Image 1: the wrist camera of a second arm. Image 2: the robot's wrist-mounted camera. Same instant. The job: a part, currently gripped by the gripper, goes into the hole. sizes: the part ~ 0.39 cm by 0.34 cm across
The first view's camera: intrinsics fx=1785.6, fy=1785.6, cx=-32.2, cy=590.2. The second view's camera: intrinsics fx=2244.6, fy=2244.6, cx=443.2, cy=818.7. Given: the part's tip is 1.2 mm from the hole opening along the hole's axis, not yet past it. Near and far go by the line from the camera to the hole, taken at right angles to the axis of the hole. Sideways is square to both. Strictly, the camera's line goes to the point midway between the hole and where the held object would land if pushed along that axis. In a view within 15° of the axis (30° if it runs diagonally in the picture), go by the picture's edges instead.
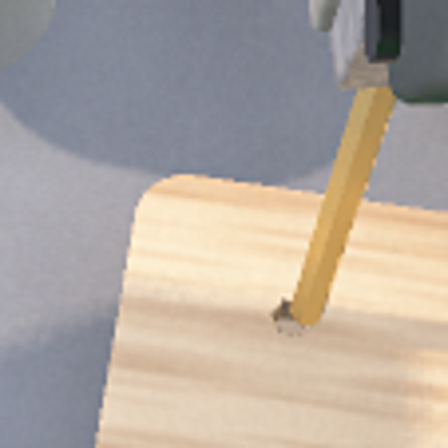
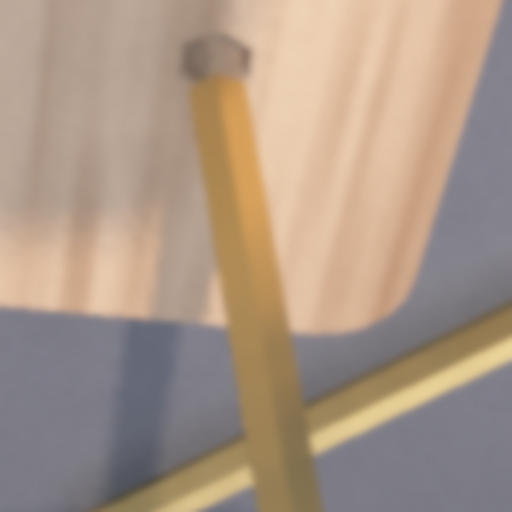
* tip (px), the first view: (306, 312)
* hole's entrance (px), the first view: (293, 316)
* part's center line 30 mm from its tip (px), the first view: (359, 148)
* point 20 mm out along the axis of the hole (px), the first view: (323, 229)
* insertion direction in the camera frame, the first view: [0.02, 0.29, 0.96]
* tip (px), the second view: (218, 95)
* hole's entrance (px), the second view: (216, 64)
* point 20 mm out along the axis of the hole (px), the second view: (231, 321)
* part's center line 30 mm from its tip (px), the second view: (288, 499)
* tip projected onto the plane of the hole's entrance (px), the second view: (217, 80)
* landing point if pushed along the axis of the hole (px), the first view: (304, 317)

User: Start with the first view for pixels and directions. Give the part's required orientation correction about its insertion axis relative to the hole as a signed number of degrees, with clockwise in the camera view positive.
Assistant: 12.9°

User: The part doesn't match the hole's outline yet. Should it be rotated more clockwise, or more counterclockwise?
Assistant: It should be rotated more clockwise.

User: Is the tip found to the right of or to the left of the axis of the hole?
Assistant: right

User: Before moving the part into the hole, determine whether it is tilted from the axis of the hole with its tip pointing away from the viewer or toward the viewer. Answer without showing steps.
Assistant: toward
